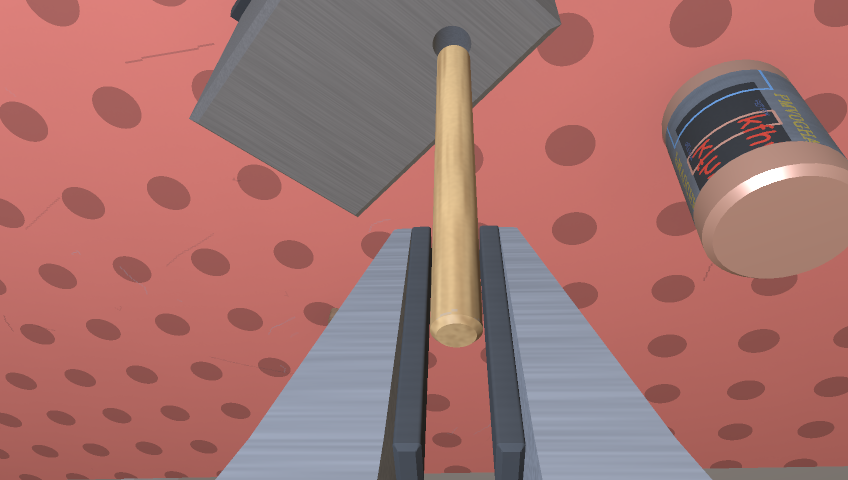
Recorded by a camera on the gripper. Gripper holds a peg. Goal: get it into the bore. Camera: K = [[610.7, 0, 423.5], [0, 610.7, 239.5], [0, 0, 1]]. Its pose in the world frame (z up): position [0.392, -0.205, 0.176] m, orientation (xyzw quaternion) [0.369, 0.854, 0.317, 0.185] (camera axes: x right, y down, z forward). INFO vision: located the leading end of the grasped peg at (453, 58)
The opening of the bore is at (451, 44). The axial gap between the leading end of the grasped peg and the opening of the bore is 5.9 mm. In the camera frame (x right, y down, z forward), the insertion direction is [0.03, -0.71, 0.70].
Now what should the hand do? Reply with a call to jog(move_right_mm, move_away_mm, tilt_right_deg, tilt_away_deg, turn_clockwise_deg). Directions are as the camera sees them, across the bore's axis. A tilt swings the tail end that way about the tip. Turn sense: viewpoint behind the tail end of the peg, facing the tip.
jog(-0.3, 0.2, 0, 0, 0)
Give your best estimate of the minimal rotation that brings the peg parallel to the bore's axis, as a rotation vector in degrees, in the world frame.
[0, 0, 0]
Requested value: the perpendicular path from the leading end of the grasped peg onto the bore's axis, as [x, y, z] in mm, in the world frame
[0.4, -0.1, 0.0]
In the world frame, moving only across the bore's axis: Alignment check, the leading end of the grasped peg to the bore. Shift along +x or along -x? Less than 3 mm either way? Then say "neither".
neither
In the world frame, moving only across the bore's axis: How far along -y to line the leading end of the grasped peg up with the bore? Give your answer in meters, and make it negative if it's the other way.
0.0001
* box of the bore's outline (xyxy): [432, 25, 471, 61]
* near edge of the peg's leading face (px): (453, 46)
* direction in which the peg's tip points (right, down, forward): [0.03, -0.71, 0.70]
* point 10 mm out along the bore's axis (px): (452, 70)
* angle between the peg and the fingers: 11°
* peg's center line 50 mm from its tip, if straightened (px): (456, 247)
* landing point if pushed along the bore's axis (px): (453, 43)
